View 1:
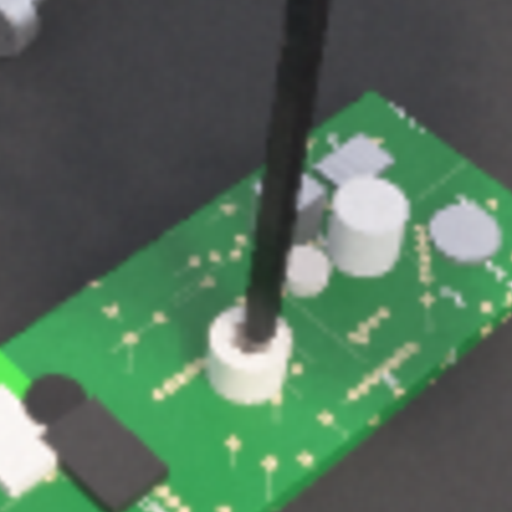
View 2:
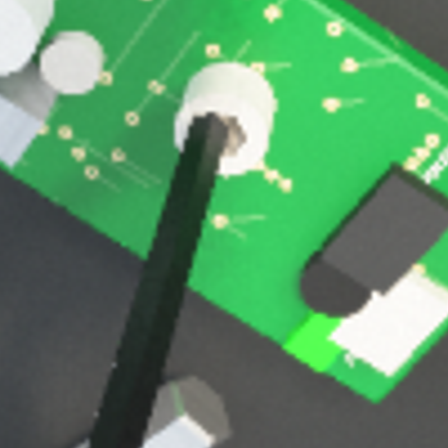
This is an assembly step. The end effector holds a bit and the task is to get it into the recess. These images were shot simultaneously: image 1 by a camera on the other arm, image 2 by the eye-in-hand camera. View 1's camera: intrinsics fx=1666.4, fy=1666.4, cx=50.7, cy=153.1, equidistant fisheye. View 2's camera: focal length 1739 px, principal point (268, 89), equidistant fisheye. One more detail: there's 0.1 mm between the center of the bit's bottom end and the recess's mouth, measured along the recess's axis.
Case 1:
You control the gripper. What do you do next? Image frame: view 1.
Twist the bit 16° clockwise, as seen from its tail end. Move the bit 0.7 mm left and 0.9 mm toward the camera. Then guide it straight in.
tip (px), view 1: (258, 330)
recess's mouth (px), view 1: (250, 337)
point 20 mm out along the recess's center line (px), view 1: (271, 201)
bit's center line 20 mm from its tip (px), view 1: (280, 193)
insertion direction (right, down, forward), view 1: [0.00, 0.68, 0.73]
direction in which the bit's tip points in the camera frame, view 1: [0.00, 0.68, 0.73]
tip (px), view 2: (208, 129)
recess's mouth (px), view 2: (220, 135)
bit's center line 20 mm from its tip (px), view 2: (168, 264)
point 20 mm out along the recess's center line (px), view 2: (182, 270)
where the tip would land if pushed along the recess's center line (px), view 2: (208, 128)
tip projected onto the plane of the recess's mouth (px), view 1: (258, 331)
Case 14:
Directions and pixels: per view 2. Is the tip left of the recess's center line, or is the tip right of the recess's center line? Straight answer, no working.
left
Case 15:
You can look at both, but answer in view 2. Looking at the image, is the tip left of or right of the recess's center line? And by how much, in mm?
left, 1.1 mm
